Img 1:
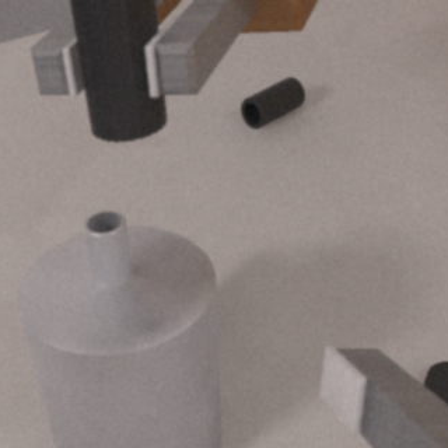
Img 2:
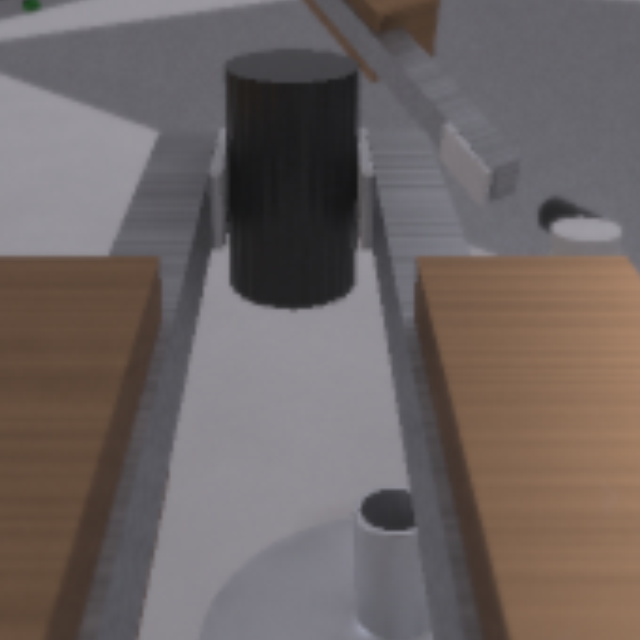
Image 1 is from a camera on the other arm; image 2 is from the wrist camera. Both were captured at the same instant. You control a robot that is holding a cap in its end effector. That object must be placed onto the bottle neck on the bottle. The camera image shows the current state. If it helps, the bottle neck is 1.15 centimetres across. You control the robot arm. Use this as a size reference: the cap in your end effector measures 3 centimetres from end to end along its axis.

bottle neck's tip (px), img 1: (104, 222)
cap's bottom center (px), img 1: (129, 124)
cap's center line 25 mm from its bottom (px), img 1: (113, 8)
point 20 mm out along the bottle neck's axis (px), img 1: (93, 155)
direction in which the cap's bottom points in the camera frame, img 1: [0.17, 0.76, 0.62]
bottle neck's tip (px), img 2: (394, 509)
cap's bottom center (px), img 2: (292, 279)
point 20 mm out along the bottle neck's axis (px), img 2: (392, 378)
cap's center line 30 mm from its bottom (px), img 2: (292, 65)
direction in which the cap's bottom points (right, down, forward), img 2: [0.00, 0.95, 0.30]
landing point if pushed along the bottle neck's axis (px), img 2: (301, 486)
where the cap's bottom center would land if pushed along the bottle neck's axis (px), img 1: (142, 240)
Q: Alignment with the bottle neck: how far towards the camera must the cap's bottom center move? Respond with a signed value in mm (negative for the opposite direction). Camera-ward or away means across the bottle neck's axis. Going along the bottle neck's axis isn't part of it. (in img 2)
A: 5.5
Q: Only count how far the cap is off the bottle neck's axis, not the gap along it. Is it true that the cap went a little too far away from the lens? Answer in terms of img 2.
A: Yes
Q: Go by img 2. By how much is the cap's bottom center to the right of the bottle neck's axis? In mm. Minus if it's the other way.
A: -13.0
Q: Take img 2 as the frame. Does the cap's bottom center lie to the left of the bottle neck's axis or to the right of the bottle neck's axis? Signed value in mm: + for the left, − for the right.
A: 13.0
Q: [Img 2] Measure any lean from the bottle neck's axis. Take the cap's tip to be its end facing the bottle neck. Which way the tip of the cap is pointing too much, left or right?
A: It points too much to the left.
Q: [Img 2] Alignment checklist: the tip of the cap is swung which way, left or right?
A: left
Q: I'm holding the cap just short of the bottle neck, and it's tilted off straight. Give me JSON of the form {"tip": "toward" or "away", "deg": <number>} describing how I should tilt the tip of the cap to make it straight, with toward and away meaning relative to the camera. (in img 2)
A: {"tip": "toward", "deg": 3}
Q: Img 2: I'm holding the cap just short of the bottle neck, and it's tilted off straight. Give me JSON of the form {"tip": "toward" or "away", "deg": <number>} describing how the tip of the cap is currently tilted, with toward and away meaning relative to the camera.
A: {"tip": "away", "deg": 3}
